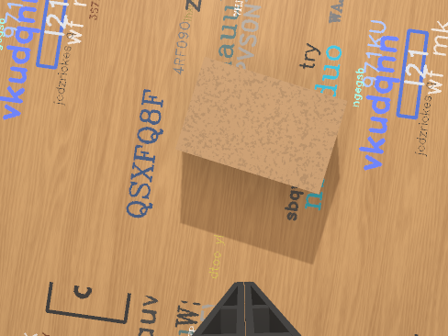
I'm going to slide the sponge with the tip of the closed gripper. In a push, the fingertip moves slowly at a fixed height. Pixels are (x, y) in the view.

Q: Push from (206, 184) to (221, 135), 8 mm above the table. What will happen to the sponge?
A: It slides, and turns clockwise by about 20° (seen from above).
